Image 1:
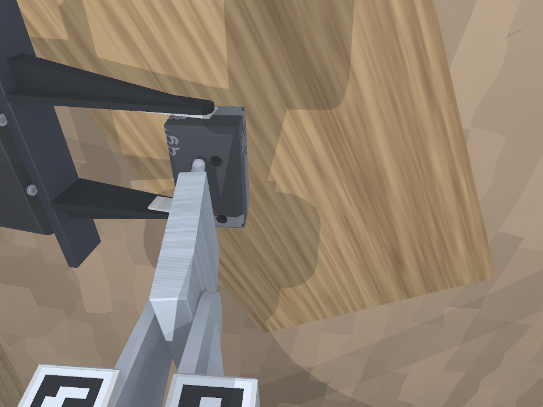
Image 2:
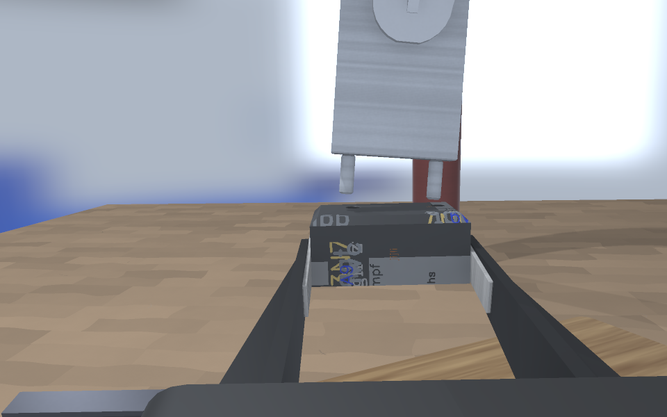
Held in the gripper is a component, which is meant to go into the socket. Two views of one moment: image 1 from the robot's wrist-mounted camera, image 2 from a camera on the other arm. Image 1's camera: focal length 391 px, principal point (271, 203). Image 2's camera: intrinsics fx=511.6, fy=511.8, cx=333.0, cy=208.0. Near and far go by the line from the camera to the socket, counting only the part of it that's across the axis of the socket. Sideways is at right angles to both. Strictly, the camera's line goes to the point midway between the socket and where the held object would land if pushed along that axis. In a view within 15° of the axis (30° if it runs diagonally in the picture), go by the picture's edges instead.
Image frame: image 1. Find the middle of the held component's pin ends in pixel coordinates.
(204, 192)
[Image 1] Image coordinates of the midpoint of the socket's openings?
(218, 192)
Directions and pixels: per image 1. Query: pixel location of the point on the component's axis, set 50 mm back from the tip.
(187, 306)
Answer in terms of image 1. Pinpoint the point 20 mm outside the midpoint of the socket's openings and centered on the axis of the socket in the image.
(208, 224)
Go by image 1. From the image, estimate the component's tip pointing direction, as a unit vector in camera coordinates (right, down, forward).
[-0.03, -0.66, 0.75]
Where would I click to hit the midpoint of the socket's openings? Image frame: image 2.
(395, 206)
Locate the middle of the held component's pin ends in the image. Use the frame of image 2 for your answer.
(389, 196)
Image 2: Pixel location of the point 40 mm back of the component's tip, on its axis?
(398, 65)
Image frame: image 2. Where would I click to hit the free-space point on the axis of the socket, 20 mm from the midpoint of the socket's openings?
(394, 143)
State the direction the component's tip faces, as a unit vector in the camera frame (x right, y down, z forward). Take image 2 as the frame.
[-0.06, 1.00, 0.06]
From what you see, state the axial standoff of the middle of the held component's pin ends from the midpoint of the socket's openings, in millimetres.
3.8 mm
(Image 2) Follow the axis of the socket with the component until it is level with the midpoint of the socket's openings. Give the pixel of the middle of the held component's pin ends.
(389, 208)
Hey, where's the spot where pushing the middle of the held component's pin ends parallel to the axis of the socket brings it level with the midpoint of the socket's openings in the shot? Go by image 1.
(206, 186)
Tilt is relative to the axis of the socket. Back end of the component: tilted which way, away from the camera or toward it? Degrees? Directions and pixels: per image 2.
Away from the camera, 7°
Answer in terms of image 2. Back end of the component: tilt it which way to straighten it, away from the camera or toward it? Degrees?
Toward the camera, 7°
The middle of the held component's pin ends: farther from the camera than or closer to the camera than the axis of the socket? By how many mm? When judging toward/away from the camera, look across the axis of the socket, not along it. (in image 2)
Closer, 4.7 mm
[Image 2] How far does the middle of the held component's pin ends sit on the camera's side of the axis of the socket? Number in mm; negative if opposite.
4.7
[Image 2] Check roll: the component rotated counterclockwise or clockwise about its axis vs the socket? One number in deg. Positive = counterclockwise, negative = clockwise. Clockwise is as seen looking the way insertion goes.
1
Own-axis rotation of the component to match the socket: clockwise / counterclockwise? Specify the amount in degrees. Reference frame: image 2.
Clockwise, 1°
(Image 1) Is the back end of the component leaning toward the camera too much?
No
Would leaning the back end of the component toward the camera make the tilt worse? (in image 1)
No
